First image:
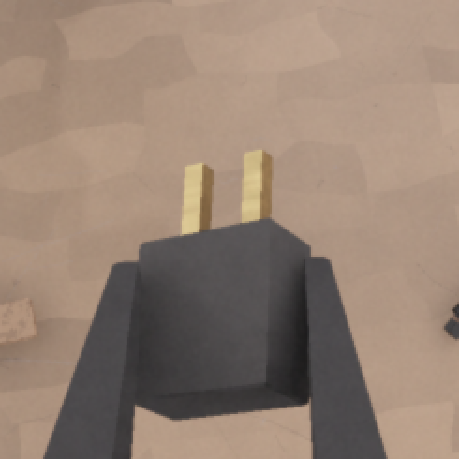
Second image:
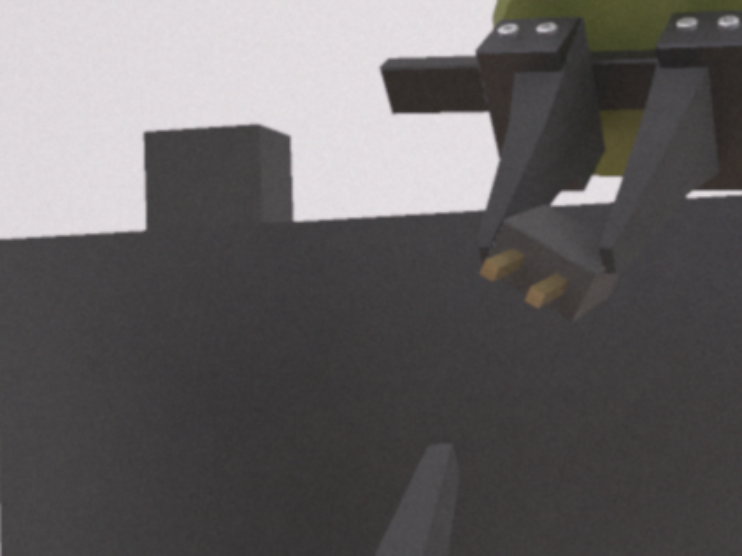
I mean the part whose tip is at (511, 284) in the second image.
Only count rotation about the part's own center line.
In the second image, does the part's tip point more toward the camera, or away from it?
toward
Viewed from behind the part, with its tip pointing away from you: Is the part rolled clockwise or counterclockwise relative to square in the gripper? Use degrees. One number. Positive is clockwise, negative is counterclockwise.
-29.1
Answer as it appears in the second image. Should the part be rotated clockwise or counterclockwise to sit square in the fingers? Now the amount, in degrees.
counterclockwise, 29.1°
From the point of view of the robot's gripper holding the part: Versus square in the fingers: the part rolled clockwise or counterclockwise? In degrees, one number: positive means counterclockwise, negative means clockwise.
29.1
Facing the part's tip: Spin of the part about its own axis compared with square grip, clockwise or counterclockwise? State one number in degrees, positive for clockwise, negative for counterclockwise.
29.1
